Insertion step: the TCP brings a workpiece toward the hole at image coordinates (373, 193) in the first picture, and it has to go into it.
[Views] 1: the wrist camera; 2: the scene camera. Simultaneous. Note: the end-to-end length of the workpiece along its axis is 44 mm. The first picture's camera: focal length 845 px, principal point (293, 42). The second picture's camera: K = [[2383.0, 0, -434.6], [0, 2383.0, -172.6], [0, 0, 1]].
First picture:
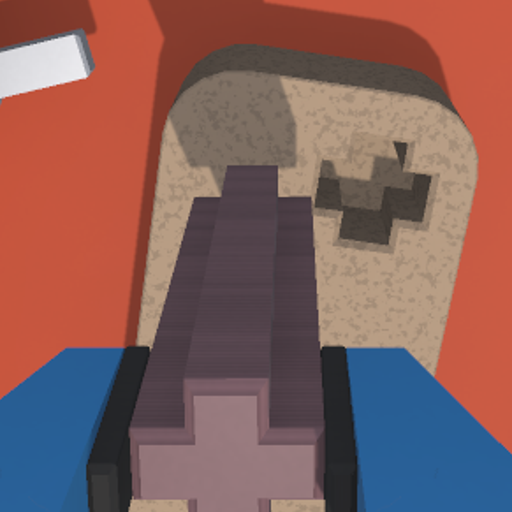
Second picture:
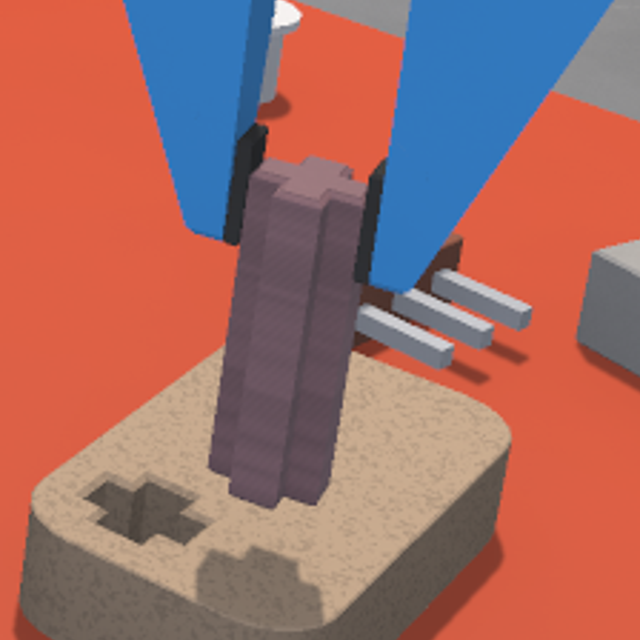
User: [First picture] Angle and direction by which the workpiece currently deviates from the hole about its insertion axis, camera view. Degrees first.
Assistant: 9° counterclockwise
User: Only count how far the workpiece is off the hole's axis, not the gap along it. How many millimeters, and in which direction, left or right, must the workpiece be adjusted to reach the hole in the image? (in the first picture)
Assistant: 15.9 mm, right
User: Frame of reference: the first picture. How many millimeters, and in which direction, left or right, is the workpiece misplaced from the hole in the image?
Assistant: 15.9 mm, left
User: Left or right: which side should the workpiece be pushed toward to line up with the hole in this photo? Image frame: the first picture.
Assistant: right
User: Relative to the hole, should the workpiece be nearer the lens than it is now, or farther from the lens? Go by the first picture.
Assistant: Farther
